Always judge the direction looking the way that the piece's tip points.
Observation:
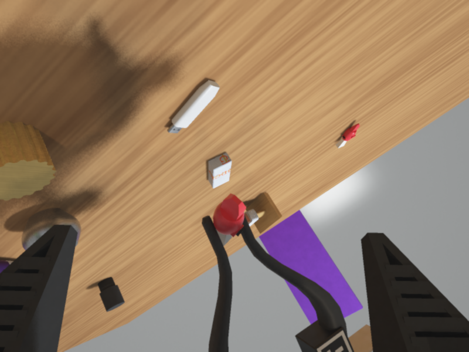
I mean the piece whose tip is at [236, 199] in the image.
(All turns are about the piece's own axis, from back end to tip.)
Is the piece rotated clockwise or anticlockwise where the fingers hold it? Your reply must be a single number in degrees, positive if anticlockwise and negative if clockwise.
-18
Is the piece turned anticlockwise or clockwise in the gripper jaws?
Clockwise
